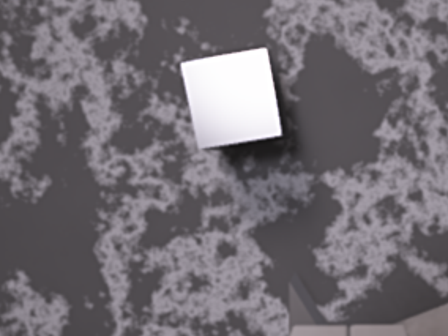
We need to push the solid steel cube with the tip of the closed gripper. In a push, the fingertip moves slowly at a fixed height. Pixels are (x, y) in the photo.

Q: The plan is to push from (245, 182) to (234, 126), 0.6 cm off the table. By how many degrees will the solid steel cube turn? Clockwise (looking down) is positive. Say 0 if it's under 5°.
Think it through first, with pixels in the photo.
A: In the photo, it goes mostly up.
The center of mass is at (240, 104). Projected to the push's height, it's at (245, 106).
The push's line passes left of the center of mass.
Pushing up, left of the center of mass, turns it clockwise.
Answer: 9
